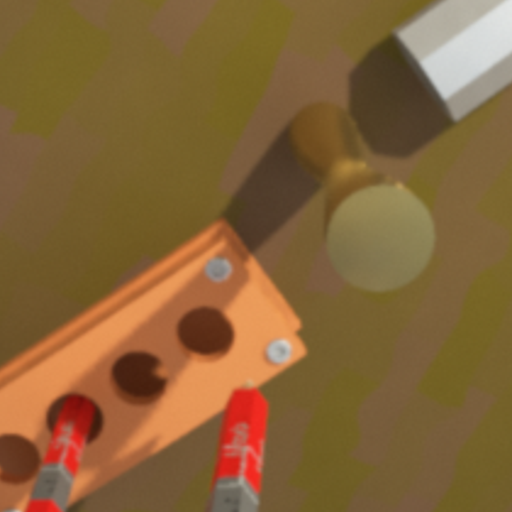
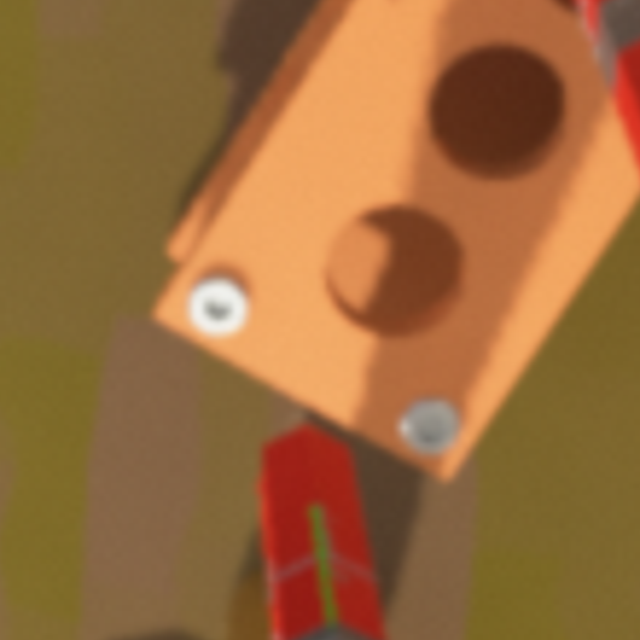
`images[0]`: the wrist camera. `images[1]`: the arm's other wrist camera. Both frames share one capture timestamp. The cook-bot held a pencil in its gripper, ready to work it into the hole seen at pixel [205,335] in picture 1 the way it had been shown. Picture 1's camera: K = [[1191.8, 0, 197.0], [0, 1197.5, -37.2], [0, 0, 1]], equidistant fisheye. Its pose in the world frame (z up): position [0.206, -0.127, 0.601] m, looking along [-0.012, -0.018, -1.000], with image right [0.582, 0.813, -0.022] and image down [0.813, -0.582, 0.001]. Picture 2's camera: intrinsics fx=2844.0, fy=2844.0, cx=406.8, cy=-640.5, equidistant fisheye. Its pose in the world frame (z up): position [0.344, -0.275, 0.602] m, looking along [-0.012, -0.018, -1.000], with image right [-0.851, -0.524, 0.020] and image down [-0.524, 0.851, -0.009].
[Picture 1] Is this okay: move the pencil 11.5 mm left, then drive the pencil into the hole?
Not yet. Tilt the pencil's rear end 3.9 degrees right, pivoting on its leading end. Then make that move, and slide it straight in.
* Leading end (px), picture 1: [249, 382]
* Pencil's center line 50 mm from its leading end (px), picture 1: [237, 464]
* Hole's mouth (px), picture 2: [395, 271]
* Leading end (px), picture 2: [297, 419]
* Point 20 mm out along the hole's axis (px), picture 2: [398, 326]
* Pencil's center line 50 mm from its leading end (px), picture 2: [323, 603]
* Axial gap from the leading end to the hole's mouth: 37.8 mm
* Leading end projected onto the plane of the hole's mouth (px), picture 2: [303, 305]
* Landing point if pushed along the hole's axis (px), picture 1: [246, 336]

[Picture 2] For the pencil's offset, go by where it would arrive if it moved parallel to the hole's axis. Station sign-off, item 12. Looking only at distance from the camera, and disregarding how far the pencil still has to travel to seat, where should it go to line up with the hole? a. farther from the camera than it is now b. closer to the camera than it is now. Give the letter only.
b

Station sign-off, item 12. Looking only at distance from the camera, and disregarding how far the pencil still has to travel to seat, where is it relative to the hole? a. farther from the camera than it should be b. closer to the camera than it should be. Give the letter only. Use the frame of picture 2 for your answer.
a
